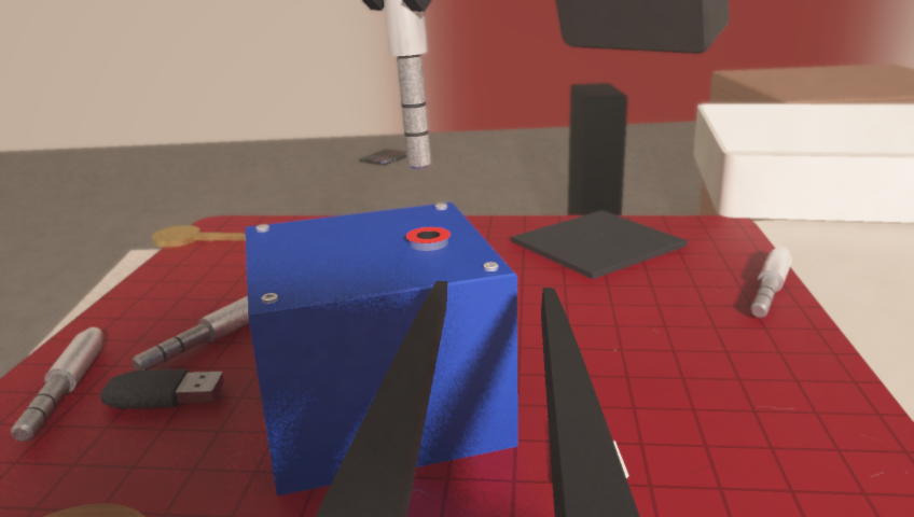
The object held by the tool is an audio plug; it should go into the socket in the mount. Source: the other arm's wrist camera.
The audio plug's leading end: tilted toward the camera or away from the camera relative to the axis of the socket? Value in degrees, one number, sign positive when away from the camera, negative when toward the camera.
0.3
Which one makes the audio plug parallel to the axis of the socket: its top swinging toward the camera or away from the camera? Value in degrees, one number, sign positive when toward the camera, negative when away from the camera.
-0.3
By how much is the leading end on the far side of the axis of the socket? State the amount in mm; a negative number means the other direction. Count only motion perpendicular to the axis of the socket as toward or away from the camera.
-8.8
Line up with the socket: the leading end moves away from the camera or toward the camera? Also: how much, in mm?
Away, 8.8 mm
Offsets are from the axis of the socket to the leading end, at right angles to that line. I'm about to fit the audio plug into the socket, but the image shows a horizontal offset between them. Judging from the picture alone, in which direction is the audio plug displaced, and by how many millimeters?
Left, 1.4 mm.
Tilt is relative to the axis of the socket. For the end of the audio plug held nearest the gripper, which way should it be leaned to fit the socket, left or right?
right
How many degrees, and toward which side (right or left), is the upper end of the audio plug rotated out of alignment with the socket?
2.3° to the left
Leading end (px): (419, 166)
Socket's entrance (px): (428, 235)
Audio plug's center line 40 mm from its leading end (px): (404, 11)
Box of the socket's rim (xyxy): [416, 230, 440, 239]
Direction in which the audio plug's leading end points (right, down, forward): [0.07, 0.92, 0.39]
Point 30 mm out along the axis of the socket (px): (422, 133)
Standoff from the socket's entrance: 23.1 mm
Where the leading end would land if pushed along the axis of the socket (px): (424, 246)
